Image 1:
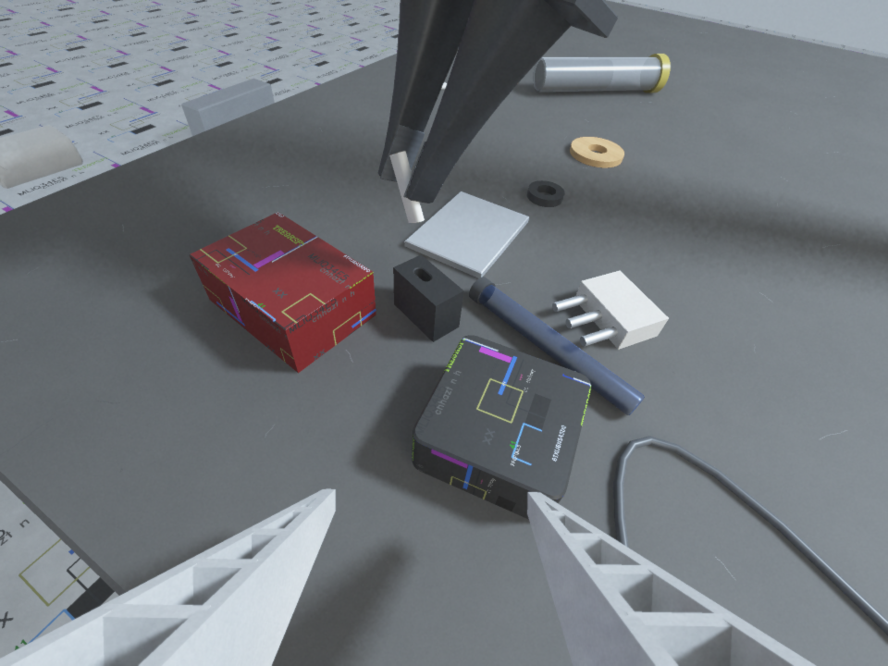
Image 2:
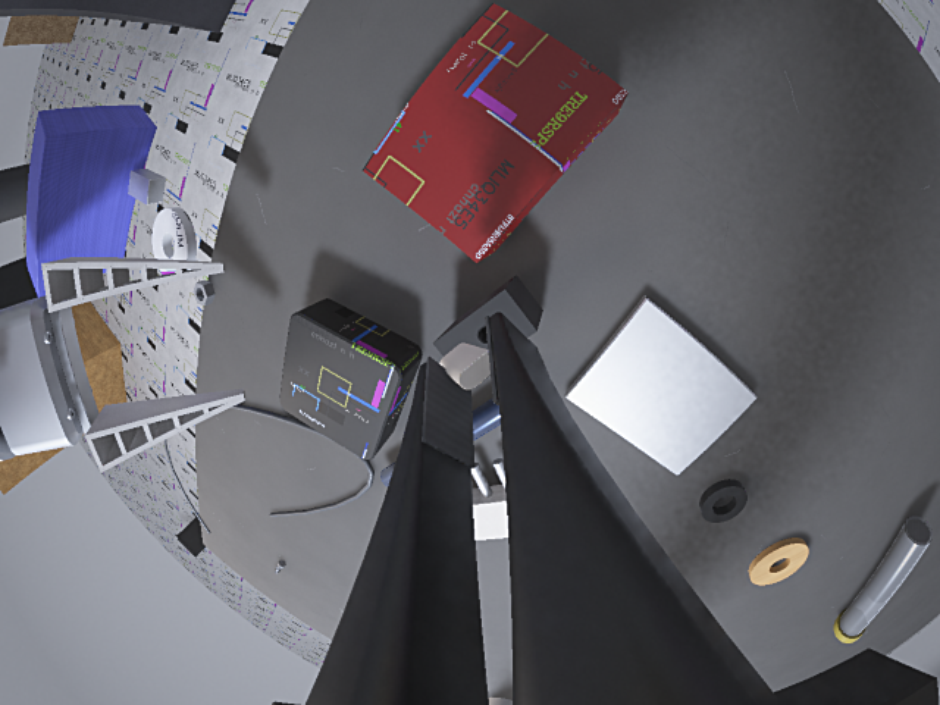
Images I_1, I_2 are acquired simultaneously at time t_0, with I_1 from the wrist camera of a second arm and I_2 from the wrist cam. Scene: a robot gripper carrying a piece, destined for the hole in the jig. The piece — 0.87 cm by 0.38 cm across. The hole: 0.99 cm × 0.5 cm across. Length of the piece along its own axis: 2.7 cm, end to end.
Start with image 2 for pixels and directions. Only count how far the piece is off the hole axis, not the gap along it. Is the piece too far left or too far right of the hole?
left

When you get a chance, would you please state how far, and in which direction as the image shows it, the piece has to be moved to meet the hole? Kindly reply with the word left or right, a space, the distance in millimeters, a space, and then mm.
right 3 mm

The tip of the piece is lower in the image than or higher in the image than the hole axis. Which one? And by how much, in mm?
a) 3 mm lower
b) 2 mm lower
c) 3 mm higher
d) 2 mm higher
c

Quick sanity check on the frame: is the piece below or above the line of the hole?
Above

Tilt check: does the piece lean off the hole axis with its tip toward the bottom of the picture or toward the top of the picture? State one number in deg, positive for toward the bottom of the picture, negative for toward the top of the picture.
18.1

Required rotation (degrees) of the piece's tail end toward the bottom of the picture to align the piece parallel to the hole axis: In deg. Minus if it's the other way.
18.1

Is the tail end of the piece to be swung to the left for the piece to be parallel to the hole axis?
yes
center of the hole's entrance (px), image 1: (422, 274)
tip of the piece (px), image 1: (416, 221)
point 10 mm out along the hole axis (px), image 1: (423, 257)
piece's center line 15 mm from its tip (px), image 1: (406, 184)
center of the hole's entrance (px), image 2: (491, 331)
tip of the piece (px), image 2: (455, 357)
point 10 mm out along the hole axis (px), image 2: (484, 342)
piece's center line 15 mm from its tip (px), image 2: (467, 363)
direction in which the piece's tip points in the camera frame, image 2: [-0.19, -0.11, 0.98]
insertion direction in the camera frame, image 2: [0.27, -0.40, 0.88]
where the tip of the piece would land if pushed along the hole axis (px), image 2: (483, 320)
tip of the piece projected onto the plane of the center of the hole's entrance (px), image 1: (415, 277)
